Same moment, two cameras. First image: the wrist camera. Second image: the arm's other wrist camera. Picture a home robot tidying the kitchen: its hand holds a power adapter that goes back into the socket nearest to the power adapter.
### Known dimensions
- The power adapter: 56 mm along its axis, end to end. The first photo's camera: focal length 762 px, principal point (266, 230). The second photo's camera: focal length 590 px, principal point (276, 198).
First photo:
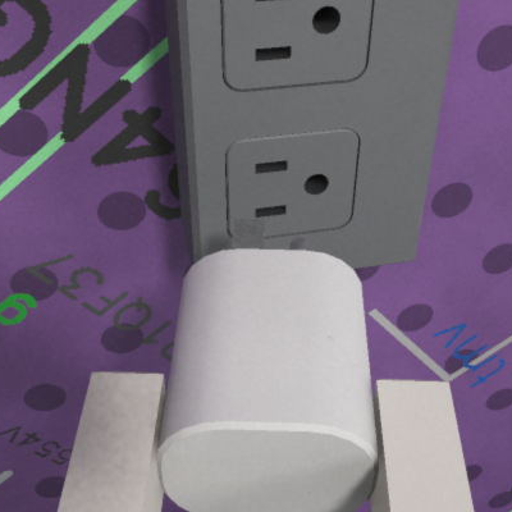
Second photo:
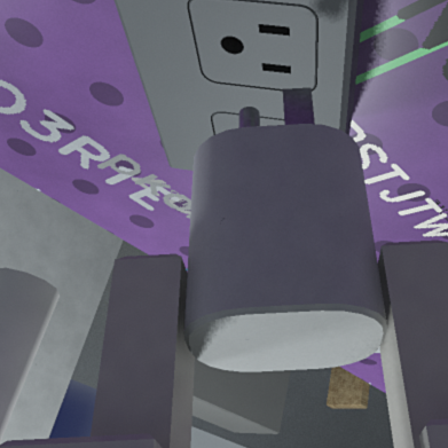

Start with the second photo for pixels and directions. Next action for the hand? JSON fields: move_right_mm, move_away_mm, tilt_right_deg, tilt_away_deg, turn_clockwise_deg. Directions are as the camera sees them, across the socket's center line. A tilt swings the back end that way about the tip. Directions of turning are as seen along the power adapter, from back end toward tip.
{"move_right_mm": -8.6, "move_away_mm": 2.2, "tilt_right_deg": -12, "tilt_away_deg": 6, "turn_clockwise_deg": 0}
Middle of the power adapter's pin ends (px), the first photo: (273, 243)
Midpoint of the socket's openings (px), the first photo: (292, 187)
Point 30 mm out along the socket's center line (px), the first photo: (326, 270)
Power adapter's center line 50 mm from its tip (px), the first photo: (268, 447)
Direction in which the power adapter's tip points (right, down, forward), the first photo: [0.02, -0.66, 0.75]
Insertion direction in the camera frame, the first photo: [-0.21, -0.61, 0.76]
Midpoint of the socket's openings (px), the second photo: (255, 47)
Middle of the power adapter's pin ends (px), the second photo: (274, 110)
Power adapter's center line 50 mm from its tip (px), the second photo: (284, 313)
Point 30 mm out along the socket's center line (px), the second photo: (226, 141)
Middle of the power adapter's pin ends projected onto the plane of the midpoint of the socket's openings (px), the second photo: (290, 51)
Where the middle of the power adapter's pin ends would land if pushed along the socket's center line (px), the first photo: (255, 191)
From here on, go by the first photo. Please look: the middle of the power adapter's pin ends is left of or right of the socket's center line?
Left
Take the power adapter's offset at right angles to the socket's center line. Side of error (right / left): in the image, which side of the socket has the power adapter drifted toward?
Left
